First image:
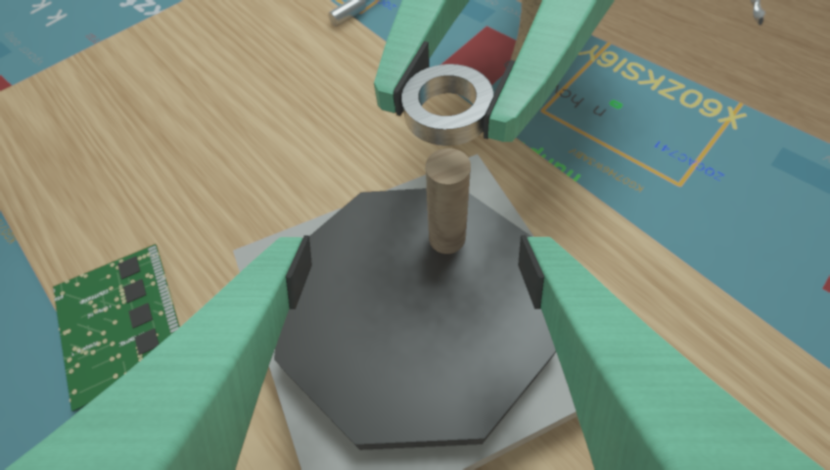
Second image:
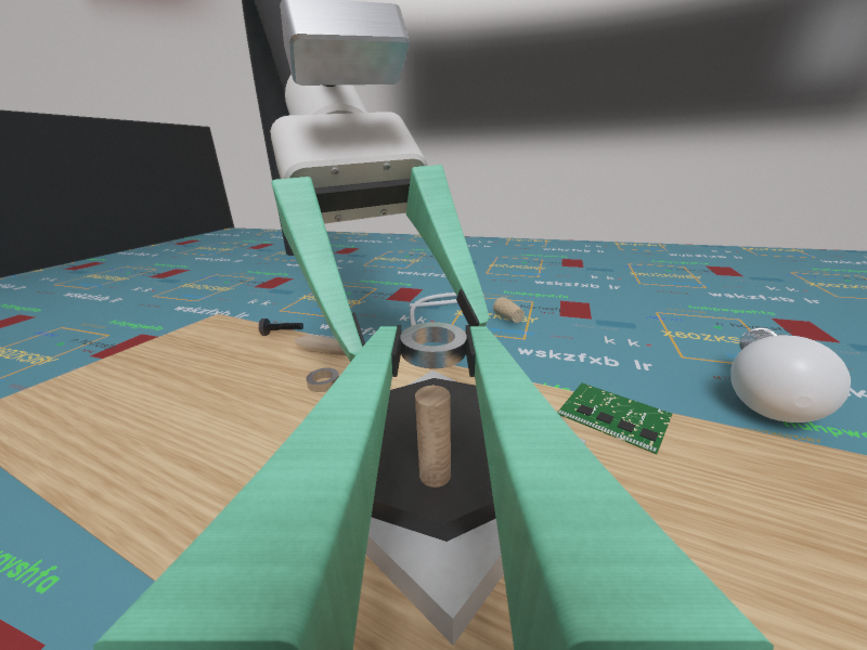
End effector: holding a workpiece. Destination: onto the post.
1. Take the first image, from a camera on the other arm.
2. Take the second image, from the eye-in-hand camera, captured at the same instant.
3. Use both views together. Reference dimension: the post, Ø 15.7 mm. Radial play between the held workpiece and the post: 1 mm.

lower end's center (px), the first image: (447, 113)
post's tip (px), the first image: (448, 165)
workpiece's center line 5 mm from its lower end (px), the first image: (447, 101)
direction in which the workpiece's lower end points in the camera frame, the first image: [0.07, 0.53, 0.84]
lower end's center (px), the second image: (433, 352)
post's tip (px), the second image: (432, 395)
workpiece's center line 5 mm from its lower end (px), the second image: (433, 341)
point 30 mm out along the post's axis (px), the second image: (430, 334)
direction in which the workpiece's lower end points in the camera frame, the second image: [0.00, 0.91, 0.42]
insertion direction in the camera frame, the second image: [0.03, 0.91, 0.41]
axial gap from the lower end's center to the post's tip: 22.9 mm
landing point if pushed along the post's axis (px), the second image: (434, 397)
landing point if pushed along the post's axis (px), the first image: (447, 161)
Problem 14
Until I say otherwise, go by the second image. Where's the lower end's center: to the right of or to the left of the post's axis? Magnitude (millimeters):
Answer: right, 1.0 mm
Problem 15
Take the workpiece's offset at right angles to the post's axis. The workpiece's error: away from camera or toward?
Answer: Toward the camera.
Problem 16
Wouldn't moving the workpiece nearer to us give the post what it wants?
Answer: No
